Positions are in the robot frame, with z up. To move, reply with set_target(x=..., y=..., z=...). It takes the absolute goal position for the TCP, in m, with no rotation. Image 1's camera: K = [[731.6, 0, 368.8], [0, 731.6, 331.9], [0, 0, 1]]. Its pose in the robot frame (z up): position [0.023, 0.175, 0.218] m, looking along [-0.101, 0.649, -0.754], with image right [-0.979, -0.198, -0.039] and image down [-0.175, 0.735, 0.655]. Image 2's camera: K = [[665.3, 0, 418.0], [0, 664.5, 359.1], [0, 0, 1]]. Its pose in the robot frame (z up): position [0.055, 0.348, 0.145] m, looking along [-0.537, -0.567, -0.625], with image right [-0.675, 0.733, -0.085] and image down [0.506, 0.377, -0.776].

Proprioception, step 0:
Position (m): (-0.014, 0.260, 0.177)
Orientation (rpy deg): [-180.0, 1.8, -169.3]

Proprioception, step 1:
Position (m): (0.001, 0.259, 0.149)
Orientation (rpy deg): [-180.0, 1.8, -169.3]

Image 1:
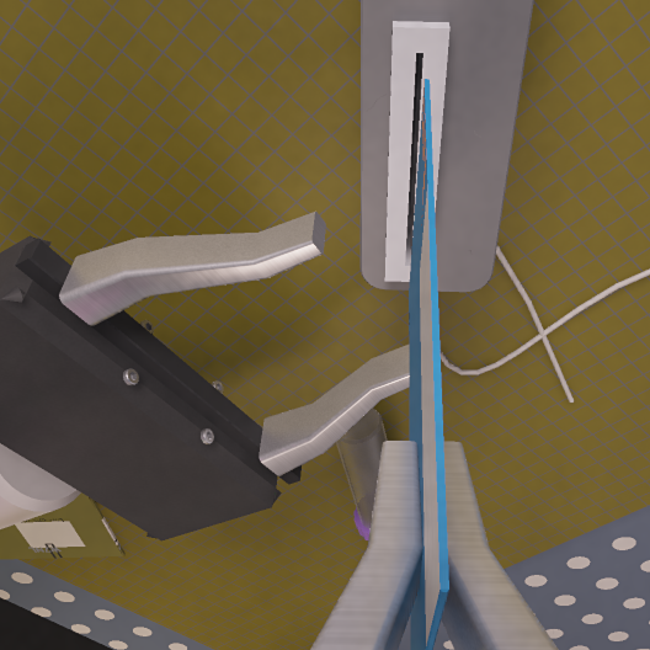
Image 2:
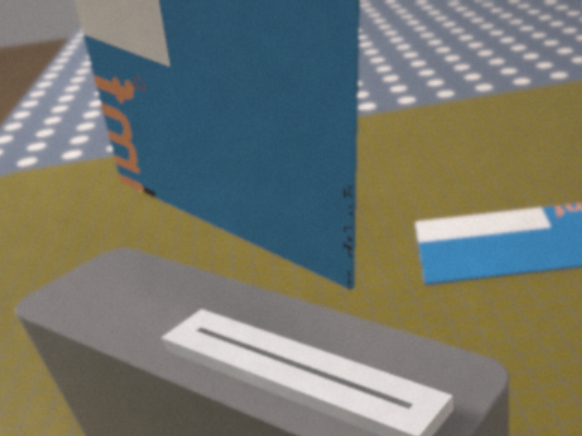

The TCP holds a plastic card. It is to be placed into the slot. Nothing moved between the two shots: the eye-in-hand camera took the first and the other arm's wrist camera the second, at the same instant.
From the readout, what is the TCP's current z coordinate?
0.149

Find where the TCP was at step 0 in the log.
(-0.014, 0.260, 0.177)

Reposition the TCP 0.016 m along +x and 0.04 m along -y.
set_target(x=0.017, y=0.219, z=0.149)

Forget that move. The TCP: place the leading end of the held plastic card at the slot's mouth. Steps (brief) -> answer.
Now at (0.001, 0.259, 0.149)
Move by (-0.001, 0.008, -0.027)
x: 0.001 - 0.001 = 0.000
y: 0.259 + 0.008 = 0.267
z: 0.149 - 0.027 = 0.122
So: set_target(x=0.000, y=0.267, z=0.122)
